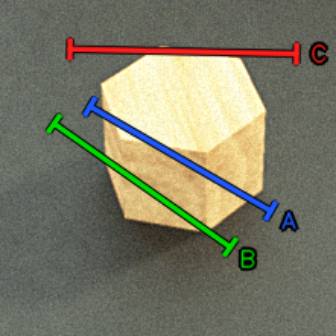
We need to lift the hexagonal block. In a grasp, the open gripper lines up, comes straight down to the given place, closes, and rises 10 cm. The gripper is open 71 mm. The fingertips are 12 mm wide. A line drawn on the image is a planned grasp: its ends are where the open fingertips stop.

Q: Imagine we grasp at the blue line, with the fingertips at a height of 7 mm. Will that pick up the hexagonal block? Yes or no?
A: Yes
